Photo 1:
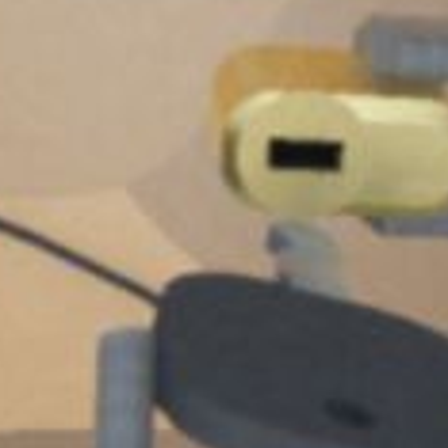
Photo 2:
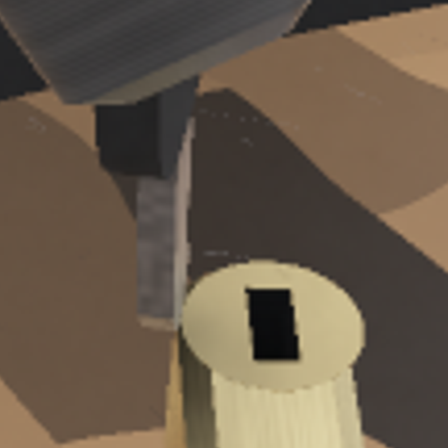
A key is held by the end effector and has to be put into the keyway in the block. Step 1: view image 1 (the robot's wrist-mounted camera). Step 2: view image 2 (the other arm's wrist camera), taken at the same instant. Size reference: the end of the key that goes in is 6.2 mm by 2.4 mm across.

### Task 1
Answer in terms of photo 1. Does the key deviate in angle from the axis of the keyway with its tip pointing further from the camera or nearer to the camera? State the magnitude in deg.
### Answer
Nearer, 2°
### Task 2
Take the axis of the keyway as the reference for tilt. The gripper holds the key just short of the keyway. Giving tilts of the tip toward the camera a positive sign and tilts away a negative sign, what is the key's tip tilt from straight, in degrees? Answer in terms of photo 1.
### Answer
+2°
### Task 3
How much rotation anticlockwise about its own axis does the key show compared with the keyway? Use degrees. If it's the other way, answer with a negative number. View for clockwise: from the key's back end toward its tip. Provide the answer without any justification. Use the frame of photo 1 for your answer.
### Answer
-13
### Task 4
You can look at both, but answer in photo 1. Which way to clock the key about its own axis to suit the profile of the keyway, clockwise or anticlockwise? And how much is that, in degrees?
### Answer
Anticlockwise, 13°
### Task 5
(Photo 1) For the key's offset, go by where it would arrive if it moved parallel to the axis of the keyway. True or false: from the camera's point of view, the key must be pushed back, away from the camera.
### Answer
False
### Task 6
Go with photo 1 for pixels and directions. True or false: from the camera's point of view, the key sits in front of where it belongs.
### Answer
False
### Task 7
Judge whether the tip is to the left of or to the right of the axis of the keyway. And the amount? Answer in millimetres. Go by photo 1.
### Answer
Left, 2.8 mm
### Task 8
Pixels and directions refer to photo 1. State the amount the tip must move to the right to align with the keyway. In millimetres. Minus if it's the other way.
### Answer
2.8
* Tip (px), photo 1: [297, 231]
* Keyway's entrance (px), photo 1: [304, 154]
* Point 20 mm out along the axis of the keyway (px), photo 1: [329, 224]
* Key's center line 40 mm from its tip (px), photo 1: [341, 431]
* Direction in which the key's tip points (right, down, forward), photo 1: [0.01, -0.51, 0.86]
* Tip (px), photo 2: [162, 319]
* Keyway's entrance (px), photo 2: [272, 324]
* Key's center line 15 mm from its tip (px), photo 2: [166, 138]
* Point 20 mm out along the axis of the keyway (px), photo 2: [305, 80]
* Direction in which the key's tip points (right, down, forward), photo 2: [0.03, 0.62, 0.78]
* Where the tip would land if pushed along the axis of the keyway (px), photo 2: [161, 321]
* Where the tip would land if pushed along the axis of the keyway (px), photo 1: [297, 230]
